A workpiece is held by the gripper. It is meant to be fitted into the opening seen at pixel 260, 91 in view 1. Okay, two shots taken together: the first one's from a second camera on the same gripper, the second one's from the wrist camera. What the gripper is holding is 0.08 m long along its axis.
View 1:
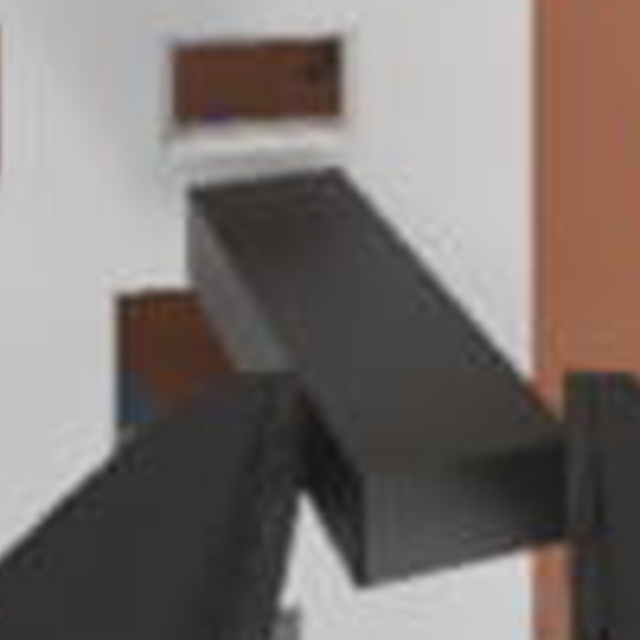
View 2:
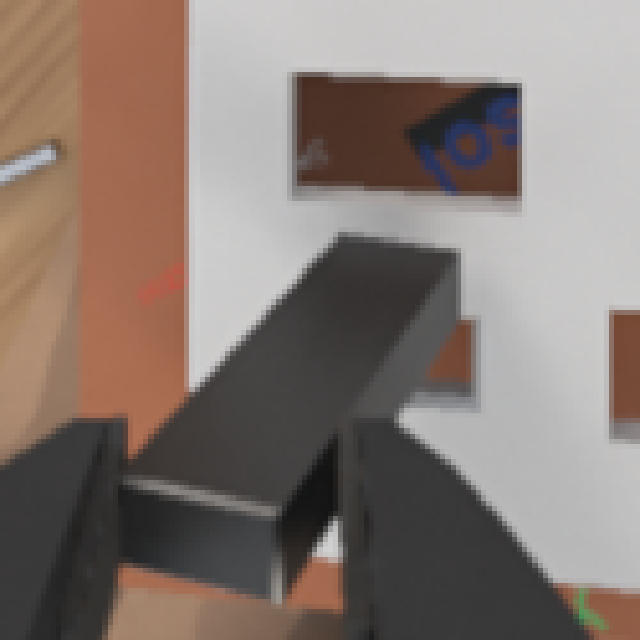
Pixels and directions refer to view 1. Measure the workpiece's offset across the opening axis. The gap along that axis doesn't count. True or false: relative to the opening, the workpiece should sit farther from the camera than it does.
False
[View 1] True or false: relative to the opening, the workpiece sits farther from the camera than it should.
True
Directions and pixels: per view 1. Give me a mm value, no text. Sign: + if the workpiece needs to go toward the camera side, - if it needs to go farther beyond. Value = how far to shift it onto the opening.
15.6
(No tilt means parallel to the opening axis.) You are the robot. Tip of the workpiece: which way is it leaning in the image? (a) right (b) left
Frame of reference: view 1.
b
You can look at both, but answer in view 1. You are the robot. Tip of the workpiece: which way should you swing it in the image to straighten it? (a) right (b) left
a
